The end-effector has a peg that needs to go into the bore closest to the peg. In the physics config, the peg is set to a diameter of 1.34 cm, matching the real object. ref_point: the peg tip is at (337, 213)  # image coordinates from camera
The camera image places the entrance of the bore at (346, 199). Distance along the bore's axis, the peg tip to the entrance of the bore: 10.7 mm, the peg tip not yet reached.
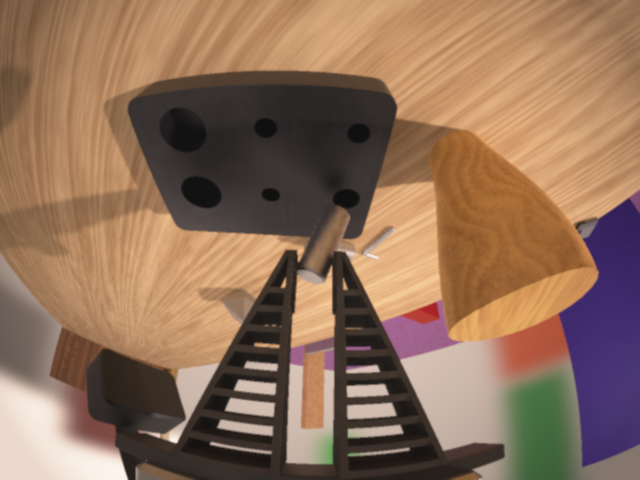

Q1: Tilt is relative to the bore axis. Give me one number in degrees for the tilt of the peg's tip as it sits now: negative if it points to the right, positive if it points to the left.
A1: -20°
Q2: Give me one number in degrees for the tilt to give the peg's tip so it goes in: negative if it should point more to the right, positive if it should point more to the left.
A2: +20°
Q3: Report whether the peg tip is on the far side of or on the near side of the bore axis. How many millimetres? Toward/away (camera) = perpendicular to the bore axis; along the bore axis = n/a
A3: near side, 1.4 mm
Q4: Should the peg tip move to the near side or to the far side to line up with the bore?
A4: far side
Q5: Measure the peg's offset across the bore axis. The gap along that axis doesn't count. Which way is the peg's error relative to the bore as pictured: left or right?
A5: Left
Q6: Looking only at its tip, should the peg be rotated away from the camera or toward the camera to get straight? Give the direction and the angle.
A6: Away from the camera, 3°
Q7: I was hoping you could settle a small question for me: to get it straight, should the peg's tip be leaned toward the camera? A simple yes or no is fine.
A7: No
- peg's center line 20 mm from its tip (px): (322, 247)
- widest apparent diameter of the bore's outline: 27 px
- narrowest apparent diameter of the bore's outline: 19 px
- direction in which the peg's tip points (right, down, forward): [0.35, -0.80, 0.49]
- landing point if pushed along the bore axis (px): (336, 197)
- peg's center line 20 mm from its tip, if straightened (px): (338, 247)
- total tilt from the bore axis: 20 deg
